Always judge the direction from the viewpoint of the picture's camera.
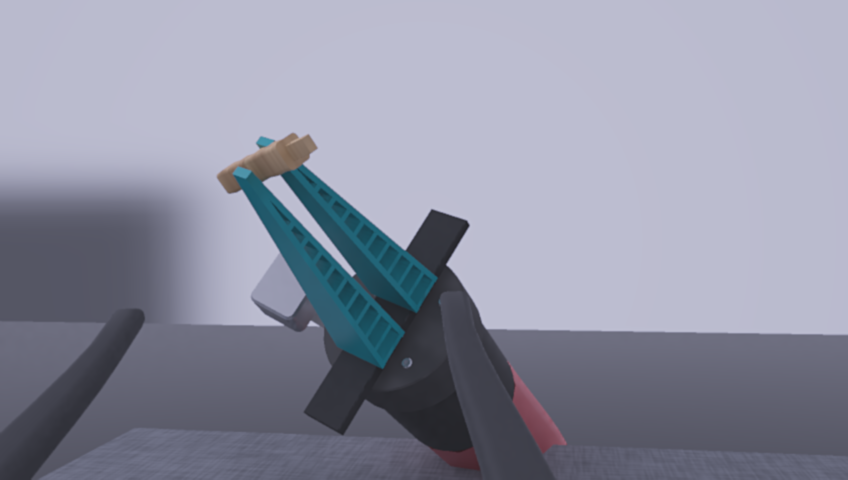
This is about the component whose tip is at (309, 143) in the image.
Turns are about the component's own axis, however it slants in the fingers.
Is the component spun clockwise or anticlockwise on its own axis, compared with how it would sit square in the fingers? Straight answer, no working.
Clockwise
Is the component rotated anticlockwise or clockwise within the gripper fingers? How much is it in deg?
Clockwise, 18°
